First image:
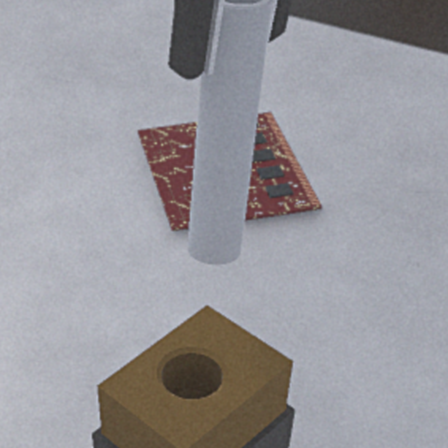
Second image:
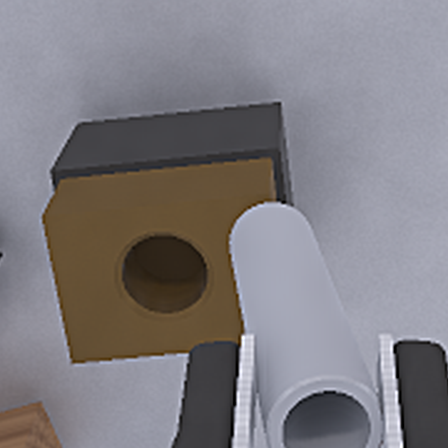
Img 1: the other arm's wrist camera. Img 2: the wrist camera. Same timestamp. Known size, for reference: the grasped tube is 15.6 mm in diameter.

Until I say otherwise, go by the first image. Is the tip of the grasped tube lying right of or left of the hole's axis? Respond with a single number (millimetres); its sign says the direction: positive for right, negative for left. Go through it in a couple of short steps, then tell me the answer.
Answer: Tip at (214, 249), hole at (192, 372)
Gap along the axis ≈ 22.6 mm
Pushed straight in, it lands at (211, 305)
Its miss has a component of 16.6 px right
Scale that way ≈ 3.32 px/mm
Offset = 16.6 / 3.32 = 5.0 mm
Answer: 5.0

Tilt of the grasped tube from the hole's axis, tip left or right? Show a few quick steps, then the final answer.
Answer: Tip at (214, 249)
50 mm back along its center line: (230, 84)
If it were straight, that would be at (221, 95)
The difference has a component of 8.7 px right
At about 3.97 px/mm, that's 8.7 / 3.97 = 2.2 mm
Its rear end leans asin(2.2 / 50) = 3° that way, so its tip points left
Answer: left

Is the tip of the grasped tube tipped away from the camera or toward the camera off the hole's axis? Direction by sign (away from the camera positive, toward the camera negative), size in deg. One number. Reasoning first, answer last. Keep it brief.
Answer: If it were straight, the grasped tube would be seen about 50° from end-on
It's seen about 57° from end-on
Its rear end leans 57 - 50 = 7° away from the camera, so its tip points toward the camera
Answer: -7

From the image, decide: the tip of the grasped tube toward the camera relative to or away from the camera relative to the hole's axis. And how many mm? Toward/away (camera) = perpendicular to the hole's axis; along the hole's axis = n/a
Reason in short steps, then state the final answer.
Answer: The first image: tip at (214, 249), hole at (192, 372)
The second image: tip at (271, 242), hole at (164, 277)
Let g be the gap along the axis, d the offset away from the first image's camera, and s the offset to the right in the first image
s ≈ 5.0 mm
In the first image it looks 36.2 mm out along the axis: 0.67 g + 0.74 d - 0.01 s = 36.2
In the second image it looks -10.8 mm out along the axis: 0.43 g - 0.8 d + 0.43 s = -10.8
Solving: g = 22.7 mm, d = 28.4 mm
Answer: away, 28.4 mm
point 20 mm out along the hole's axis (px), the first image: (193, 323)
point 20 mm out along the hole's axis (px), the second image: (153, 320)
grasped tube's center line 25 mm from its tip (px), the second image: (286, 293)
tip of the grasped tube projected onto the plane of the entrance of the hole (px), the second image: (273, 199)

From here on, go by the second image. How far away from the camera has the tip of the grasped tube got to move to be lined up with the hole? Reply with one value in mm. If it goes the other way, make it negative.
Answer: 21.0

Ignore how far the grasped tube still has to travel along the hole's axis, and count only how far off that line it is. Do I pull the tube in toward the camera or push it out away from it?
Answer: Push it out away from the camera, 21.0 mm.
